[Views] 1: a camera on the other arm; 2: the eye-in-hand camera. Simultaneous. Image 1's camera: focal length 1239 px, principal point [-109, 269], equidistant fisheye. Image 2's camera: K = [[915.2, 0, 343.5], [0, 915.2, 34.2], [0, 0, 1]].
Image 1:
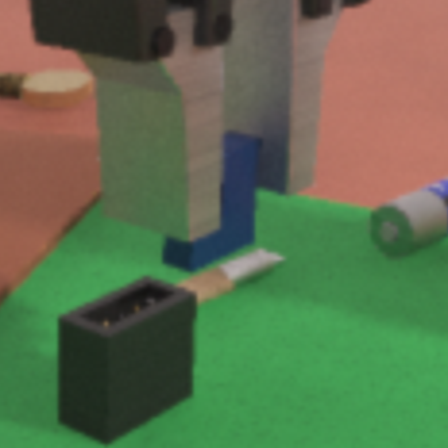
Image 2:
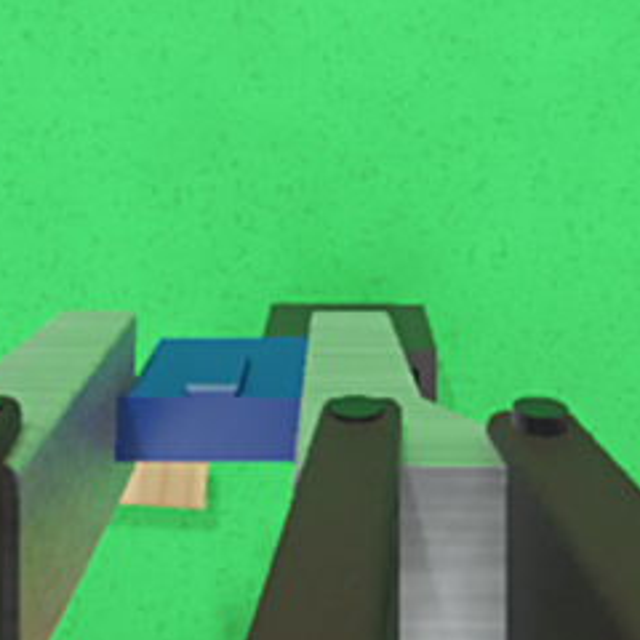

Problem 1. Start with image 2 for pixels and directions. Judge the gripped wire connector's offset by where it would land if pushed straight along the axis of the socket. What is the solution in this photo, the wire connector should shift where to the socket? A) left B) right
B

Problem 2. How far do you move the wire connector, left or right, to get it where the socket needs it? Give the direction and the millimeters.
16.0 mm right

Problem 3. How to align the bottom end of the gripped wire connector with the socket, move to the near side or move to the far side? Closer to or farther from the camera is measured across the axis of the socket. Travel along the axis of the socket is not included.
Far side

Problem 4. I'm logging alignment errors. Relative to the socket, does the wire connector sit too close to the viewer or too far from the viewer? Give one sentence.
It sits too close to the viewer.
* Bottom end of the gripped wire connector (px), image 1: [209, 254]
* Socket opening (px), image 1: [128, 304]
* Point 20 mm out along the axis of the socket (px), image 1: [129, 203]
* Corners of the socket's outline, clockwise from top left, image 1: [78, 316], [148, 283], [176, 292], [106, 327]
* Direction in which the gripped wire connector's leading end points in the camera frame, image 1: [0.06, 0.92, 0.39]
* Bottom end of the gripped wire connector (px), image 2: [235, 361]
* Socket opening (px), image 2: [347, 393]
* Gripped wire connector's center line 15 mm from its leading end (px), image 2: [219, 407]
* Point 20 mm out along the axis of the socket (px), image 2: [348, 459]
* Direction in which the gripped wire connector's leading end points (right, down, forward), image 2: [0.00, 0.00, 1.00]
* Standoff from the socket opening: 7.3 mm
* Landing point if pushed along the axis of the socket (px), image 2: [241, 343]
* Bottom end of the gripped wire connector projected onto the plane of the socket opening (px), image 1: [208, 289]
